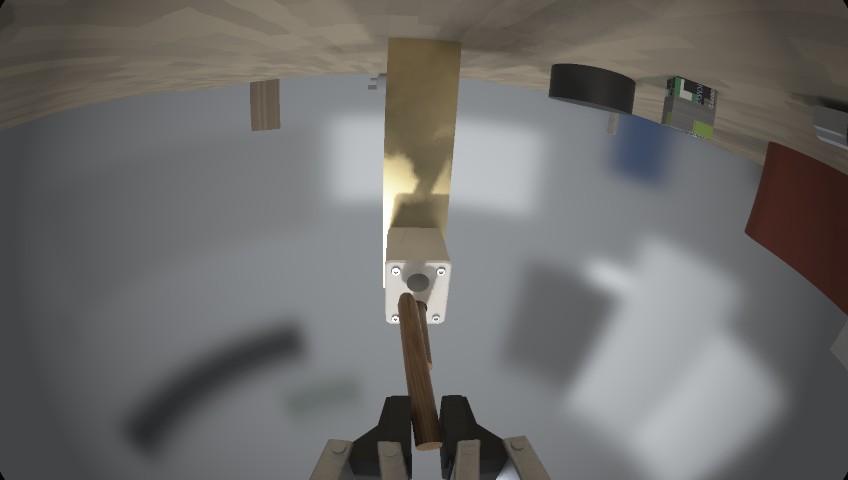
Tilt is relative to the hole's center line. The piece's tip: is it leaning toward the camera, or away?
toward

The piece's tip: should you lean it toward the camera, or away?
away

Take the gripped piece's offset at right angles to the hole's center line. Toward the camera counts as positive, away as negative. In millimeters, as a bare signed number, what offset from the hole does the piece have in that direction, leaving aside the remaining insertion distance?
-1.5

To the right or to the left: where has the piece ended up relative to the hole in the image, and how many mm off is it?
To the left, 6.5 mm

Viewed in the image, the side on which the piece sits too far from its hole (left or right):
Left

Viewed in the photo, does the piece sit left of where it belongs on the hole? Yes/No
Yes

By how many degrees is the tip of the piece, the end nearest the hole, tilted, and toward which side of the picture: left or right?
4° to the left

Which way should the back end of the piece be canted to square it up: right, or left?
It should be canted left.
